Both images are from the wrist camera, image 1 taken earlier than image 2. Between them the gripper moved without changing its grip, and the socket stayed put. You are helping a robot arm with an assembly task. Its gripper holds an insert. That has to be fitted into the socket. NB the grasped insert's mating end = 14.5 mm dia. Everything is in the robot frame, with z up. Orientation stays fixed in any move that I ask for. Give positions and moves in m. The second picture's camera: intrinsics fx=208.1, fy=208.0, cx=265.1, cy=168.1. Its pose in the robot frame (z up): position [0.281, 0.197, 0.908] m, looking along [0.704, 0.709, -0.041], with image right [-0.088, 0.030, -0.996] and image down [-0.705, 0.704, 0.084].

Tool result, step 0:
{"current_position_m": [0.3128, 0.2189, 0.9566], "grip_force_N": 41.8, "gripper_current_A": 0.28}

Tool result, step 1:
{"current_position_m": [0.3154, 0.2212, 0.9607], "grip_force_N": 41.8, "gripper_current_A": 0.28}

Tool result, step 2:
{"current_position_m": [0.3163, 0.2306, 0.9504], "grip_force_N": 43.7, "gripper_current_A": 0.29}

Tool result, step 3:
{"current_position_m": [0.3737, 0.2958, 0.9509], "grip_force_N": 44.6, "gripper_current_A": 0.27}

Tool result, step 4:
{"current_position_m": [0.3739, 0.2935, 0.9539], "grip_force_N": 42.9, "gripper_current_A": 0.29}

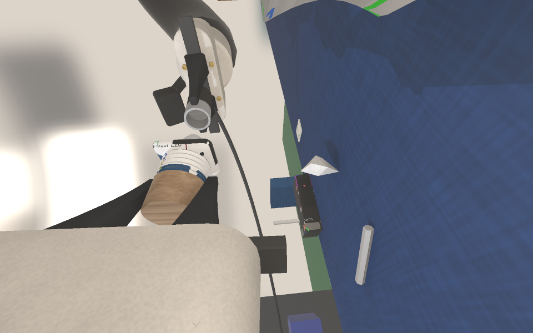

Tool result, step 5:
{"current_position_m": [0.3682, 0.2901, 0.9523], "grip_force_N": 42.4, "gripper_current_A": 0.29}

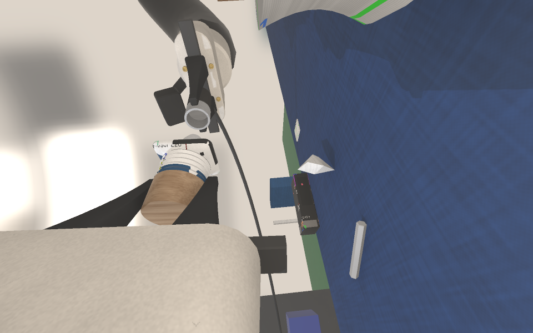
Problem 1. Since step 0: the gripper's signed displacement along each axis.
[0.0554, 0.0712, -0.0043]
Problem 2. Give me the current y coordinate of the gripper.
0.2901 m
